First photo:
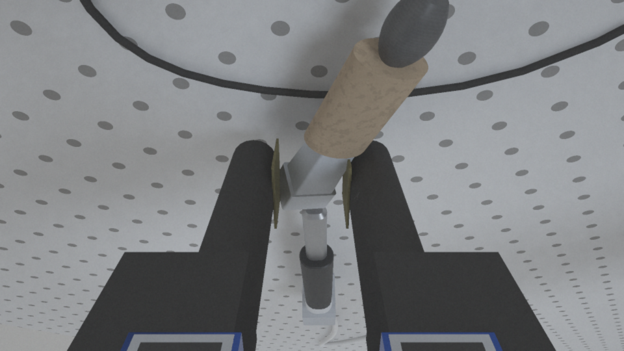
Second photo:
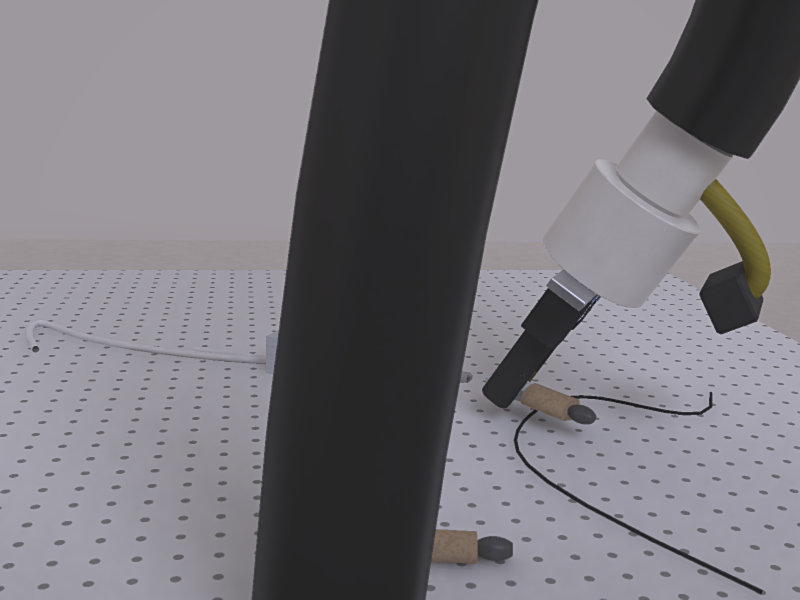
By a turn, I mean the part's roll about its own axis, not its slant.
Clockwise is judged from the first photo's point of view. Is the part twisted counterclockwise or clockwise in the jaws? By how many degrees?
Counterclockwise, 15°

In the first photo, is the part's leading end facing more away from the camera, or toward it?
Away
